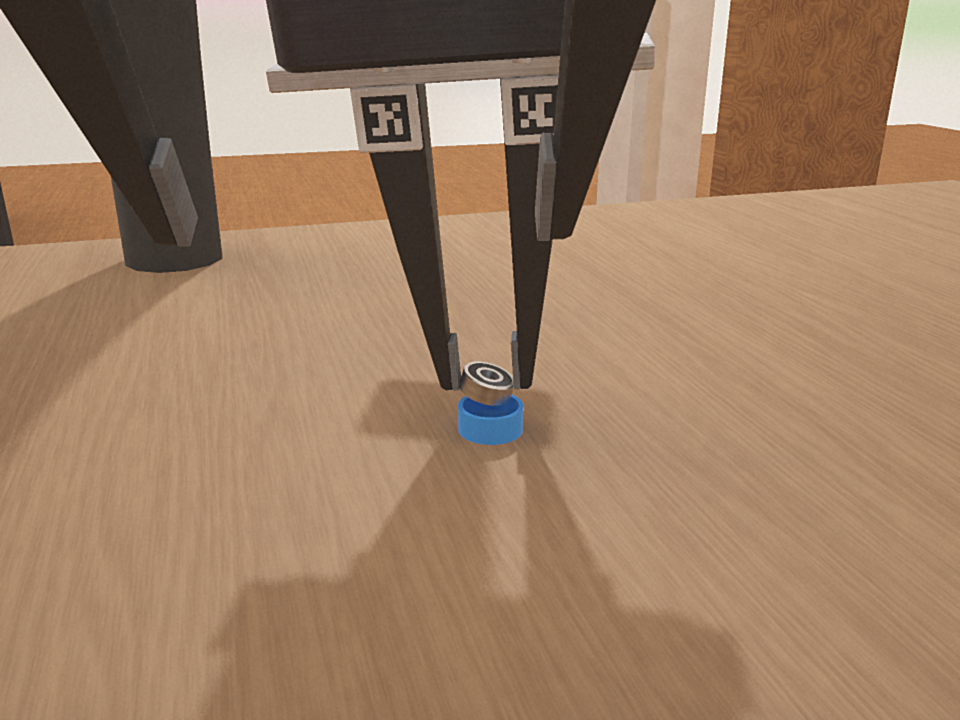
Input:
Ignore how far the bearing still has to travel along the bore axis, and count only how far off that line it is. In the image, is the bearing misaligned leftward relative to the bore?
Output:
Yes
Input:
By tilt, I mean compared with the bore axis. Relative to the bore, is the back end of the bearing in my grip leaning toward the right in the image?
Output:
Yes
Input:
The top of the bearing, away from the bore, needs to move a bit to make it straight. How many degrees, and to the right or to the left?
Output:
16° to the left
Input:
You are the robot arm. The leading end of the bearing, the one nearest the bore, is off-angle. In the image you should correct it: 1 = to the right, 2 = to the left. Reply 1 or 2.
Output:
1
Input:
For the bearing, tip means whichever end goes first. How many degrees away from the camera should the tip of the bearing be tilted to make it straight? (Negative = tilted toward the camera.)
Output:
-3°
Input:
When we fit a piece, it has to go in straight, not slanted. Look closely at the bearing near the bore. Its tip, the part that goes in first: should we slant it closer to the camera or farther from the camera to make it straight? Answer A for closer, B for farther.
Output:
A
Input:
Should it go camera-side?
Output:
Yes.
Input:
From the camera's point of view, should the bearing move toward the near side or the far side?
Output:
Toward the near side.
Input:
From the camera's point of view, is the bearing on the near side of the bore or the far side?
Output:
The far side.
